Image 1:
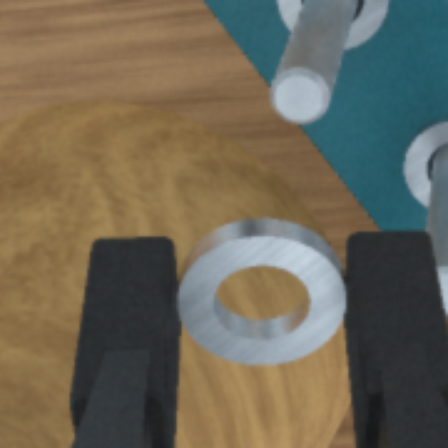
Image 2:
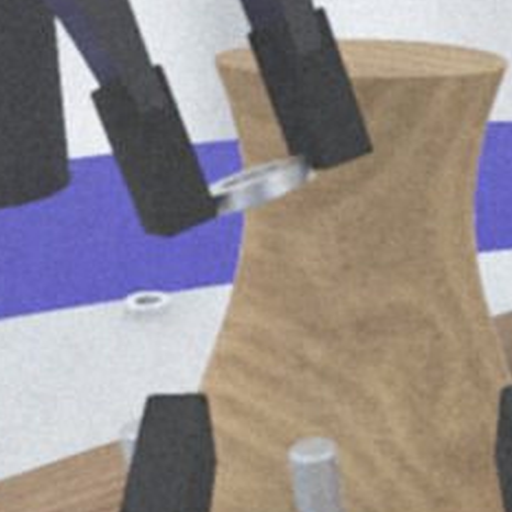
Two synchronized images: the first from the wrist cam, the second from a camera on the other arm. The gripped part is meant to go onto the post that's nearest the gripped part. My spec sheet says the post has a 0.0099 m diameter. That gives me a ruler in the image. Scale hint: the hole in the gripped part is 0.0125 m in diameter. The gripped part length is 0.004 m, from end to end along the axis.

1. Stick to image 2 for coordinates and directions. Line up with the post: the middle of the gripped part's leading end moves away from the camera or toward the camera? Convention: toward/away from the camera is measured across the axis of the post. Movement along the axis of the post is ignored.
Toward
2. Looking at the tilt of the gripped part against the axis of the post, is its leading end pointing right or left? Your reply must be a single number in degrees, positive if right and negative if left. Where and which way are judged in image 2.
12
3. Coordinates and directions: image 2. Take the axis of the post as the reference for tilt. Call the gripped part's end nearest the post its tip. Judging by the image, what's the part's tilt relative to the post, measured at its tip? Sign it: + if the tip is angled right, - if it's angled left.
12°
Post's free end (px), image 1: (298, 98)
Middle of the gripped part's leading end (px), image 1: (261, 283)
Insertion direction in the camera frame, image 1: [0.18, -0.55, 0.82]
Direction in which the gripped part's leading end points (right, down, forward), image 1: [0.01, -0.66, 0.75]
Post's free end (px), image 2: (312, 446)
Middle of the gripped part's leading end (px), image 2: (259, 195)
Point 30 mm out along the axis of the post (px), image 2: (292, 306)
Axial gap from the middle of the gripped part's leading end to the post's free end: 0.0518 m
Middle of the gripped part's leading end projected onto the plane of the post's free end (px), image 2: (295, 444)
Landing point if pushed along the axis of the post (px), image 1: (311, 117)
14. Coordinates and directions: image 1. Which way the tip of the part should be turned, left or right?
It should be turned to the right.
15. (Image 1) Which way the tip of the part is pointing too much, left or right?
It points too much to the left.
